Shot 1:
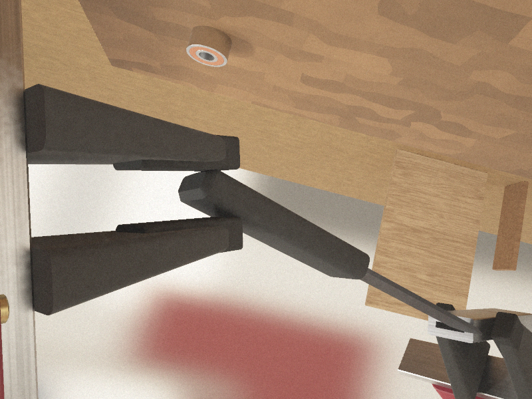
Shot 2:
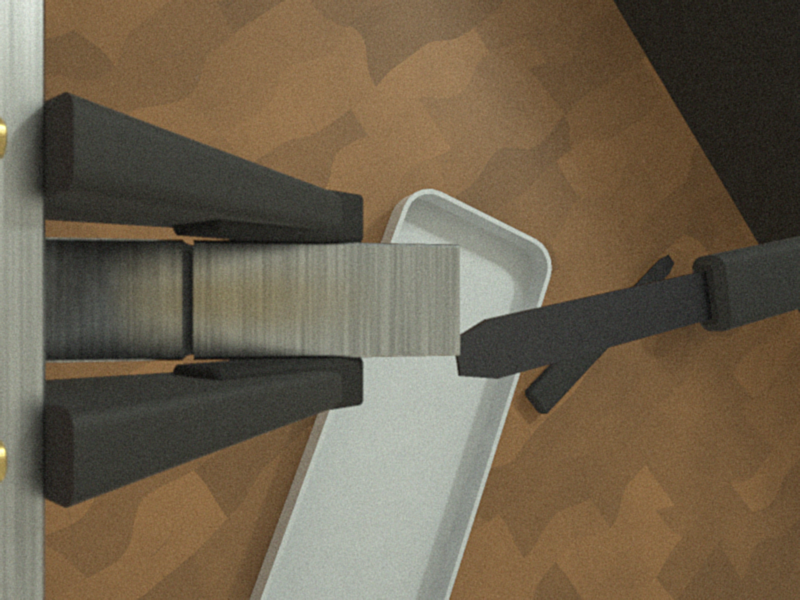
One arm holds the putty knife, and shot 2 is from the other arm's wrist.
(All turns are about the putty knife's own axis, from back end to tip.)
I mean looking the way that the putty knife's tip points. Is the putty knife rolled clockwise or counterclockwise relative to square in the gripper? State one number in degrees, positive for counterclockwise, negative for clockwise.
4
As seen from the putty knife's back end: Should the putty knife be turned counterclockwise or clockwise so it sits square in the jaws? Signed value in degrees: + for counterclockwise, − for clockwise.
-4
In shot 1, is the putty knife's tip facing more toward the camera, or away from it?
away
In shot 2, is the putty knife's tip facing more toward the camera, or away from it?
toward
